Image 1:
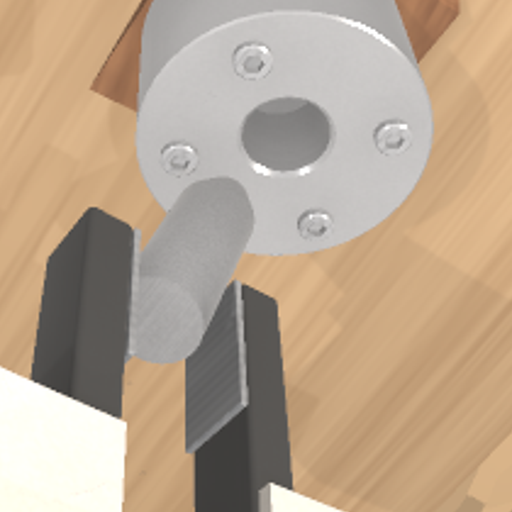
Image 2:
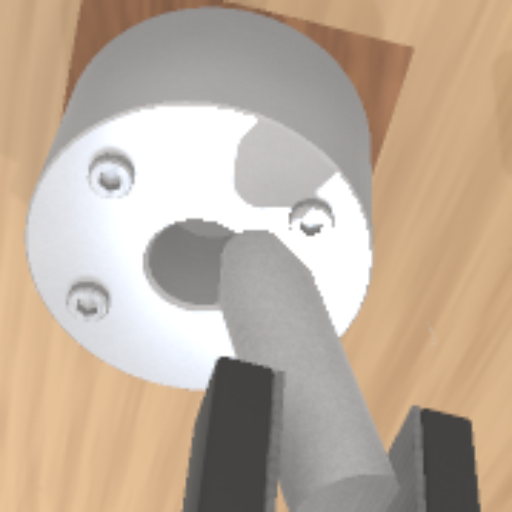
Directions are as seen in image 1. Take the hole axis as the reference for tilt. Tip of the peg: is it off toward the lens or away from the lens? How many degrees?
Away from the lens, 17°
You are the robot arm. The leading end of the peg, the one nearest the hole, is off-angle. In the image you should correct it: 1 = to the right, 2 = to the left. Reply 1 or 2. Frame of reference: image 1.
2
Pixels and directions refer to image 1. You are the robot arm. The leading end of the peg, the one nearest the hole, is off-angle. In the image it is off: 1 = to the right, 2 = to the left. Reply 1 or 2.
1
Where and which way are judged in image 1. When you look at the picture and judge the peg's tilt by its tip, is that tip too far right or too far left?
The tip is too far right.
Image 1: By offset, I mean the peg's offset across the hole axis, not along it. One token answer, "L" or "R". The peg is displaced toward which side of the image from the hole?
L
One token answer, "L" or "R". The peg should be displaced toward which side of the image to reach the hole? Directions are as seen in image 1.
R
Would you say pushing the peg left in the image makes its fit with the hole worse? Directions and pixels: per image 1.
Yes
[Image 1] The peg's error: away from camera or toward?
Away from the camera.
